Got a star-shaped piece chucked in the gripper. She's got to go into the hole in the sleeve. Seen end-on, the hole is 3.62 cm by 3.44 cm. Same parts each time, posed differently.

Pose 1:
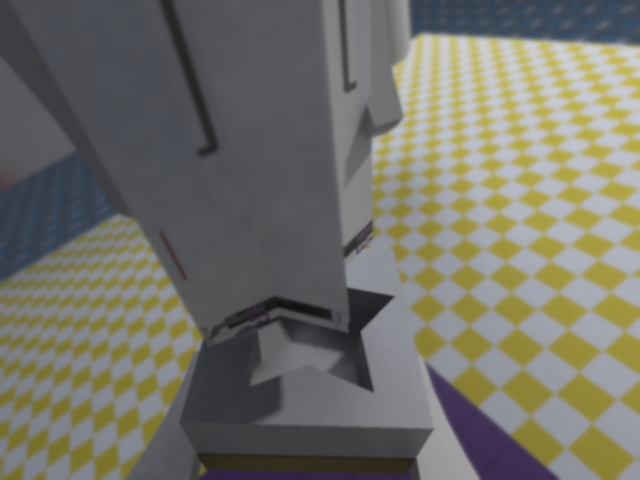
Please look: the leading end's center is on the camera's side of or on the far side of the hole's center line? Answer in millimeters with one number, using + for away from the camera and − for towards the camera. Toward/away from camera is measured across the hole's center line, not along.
3
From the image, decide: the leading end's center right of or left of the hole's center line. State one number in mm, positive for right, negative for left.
-5
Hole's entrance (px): (309, 316)
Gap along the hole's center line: 9 mm

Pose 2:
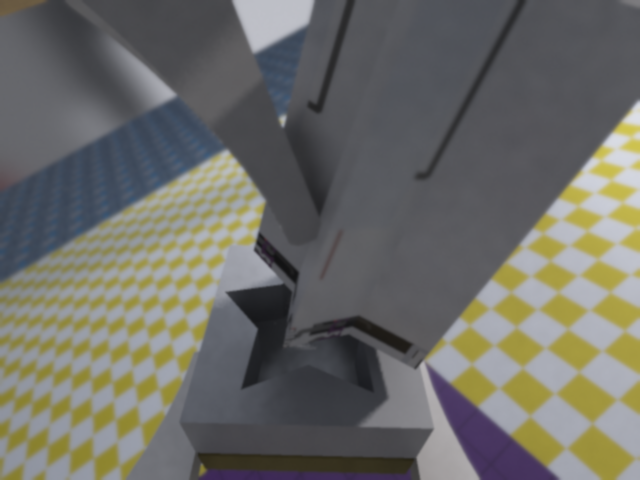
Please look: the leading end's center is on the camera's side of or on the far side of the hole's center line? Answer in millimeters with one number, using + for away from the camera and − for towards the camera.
2
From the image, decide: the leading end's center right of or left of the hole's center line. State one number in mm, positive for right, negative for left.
6
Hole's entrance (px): (309, 316)
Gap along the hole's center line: 6 mm
